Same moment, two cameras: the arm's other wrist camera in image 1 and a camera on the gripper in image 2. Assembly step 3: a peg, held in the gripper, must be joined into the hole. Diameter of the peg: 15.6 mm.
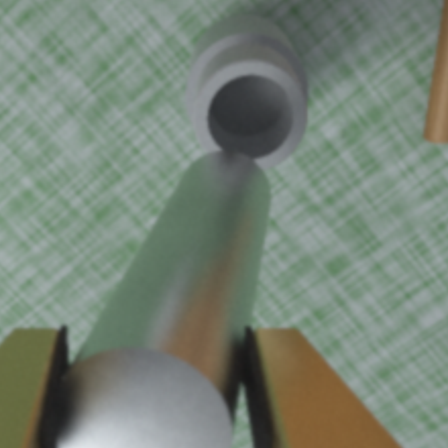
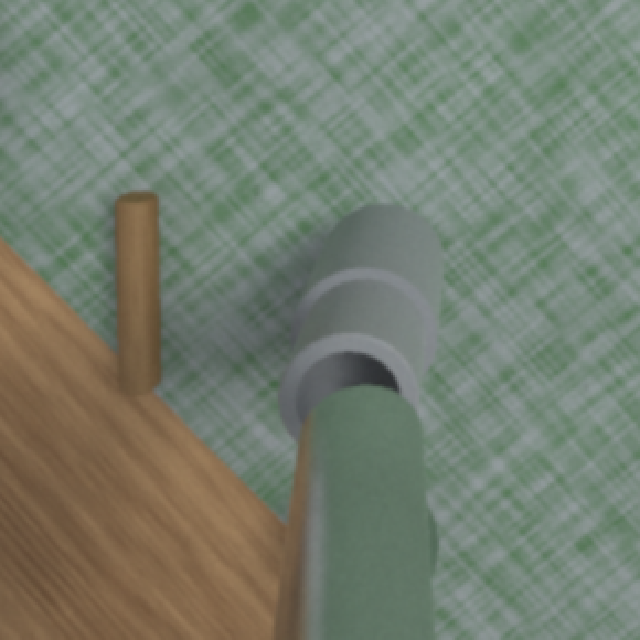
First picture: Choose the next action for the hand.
Tilt the peg's back end 5.9° to the right and 4.5° away from the viewer, pivoting on its tip. Move the peg 5.7 mm to the right and 7.4 mm toward the viewer. Then slide it straight in.
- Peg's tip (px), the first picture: [224, 196]
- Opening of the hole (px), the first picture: [250, 118]
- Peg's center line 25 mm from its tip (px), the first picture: [206, 245]
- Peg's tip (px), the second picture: [361, 440]
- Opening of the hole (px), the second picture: [348, 400]
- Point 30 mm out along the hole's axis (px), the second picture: [309, 555]
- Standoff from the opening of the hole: 20.8 mm
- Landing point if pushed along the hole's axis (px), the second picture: [379, 350]
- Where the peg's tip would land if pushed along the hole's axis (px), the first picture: [223, 159]
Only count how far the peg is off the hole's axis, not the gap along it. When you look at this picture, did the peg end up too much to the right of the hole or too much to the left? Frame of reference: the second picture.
right
